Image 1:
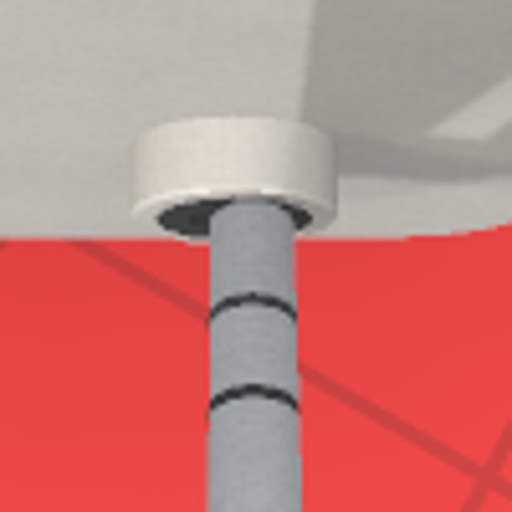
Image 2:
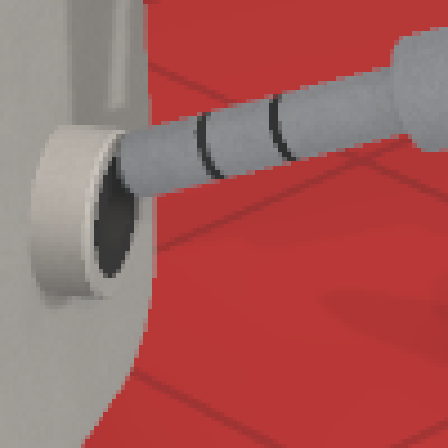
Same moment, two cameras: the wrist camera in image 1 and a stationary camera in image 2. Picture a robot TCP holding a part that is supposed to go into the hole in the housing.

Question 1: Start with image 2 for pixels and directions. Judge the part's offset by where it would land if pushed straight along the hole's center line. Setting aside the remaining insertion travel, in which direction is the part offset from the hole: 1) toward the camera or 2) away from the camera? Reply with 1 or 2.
1
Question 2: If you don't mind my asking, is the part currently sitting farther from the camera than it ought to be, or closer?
closer
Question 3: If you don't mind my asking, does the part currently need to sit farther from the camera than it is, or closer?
farther
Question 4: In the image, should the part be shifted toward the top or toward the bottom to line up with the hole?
Toward the bottom
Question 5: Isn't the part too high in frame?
Yes
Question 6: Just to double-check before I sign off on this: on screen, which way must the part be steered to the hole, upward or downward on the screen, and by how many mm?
Downward, 4.5 mm
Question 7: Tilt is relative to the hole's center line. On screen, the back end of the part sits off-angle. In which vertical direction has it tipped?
Up
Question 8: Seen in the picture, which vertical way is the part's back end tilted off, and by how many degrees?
Up, 18°
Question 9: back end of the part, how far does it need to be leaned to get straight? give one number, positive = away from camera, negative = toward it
+10°
